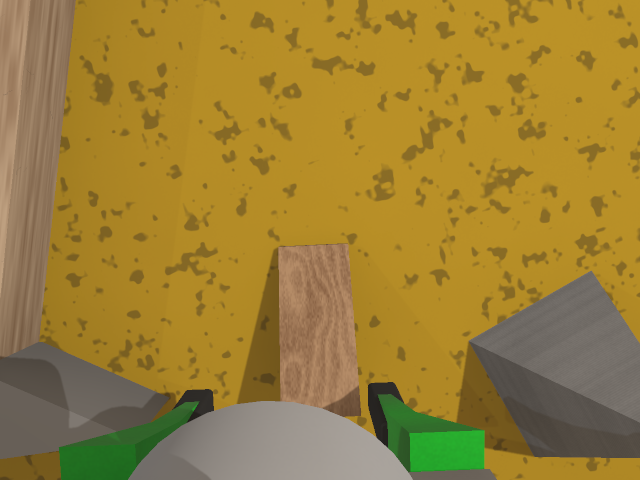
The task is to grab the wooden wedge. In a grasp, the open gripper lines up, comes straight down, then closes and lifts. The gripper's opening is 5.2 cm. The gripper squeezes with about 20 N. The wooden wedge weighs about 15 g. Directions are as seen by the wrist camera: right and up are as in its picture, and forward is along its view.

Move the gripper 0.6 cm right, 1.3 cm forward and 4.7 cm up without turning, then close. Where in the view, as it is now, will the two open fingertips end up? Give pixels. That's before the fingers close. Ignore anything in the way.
(238, 261) and (378, 256)

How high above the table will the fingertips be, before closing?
1.1 cm

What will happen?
A finger catches its edge, and pushes it aside.
